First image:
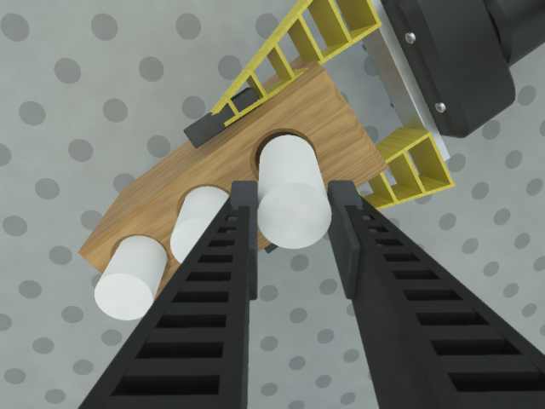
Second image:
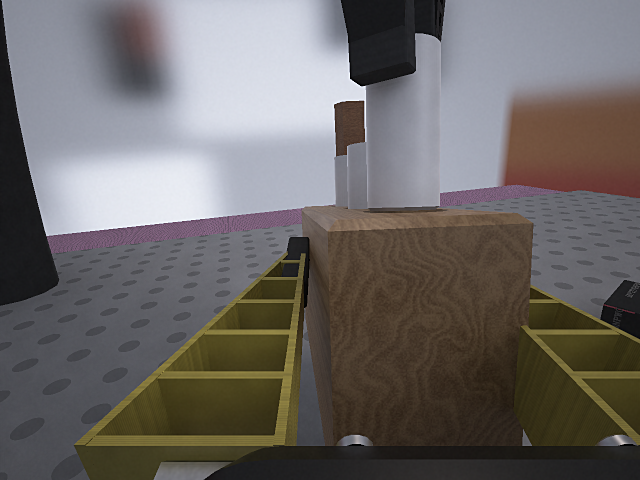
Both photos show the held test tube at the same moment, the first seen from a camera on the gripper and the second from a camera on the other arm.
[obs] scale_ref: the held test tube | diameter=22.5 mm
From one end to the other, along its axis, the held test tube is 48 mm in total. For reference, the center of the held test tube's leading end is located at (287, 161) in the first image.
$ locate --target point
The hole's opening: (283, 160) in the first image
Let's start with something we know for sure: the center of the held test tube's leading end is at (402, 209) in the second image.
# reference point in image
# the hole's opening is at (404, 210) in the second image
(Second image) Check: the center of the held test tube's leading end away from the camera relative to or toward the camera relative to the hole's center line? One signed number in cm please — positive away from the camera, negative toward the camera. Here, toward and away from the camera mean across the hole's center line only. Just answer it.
-0.15
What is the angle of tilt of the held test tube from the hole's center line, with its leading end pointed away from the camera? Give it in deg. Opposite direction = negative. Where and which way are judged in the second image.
-1
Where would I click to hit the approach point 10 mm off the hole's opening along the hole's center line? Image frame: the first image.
(284, 169)
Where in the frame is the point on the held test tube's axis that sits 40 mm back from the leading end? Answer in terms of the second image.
(402, 79)
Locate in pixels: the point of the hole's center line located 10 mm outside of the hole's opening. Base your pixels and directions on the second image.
(404, 179)
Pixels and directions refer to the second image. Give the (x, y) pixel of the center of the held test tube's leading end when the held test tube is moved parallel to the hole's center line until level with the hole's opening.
(402, 211)
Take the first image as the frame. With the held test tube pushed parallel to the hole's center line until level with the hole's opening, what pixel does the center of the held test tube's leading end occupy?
(287, 161)
